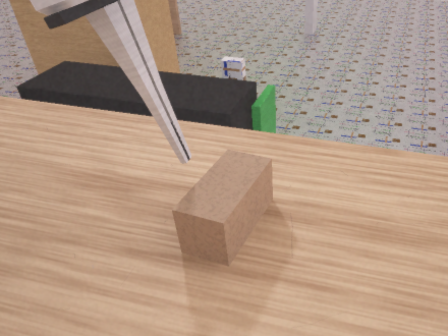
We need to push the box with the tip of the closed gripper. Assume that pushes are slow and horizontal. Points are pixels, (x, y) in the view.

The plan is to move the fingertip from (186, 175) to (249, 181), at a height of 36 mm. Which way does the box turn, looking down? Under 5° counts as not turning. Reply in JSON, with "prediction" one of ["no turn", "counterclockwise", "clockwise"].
{"prediction": "clockwise"}
